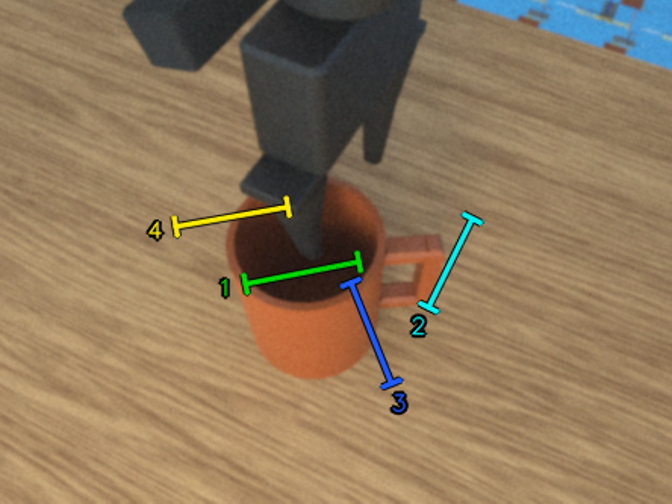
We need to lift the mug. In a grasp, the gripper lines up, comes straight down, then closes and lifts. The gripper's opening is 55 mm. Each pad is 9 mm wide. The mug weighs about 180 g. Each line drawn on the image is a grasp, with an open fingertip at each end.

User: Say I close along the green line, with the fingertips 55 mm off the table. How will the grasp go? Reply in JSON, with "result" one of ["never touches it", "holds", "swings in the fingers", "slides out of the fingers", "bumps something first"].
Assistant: {"result": "bumps something first"}
